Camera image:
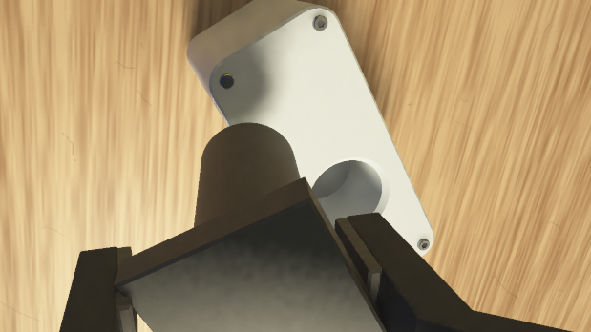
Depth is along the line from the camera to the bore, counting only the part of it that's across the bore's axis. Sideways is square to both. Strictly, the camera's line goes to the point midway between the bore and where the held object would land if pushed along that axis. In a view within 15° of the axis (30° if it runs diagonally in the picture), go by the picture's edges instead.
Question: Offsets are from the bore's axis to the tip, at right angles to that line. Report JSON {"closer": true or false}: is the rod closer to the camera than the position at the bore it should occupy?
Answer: {"closer": true}

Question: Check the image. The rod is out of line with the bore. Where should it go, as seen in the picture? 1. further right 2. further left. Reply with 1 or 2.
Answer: 1

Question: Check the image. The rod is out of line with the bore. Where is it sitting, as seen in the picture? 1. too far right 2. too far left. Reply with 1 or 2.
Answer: 2

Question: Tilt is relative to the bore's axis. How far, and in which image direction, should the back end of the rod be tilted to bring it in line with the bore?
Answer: 13° to the right
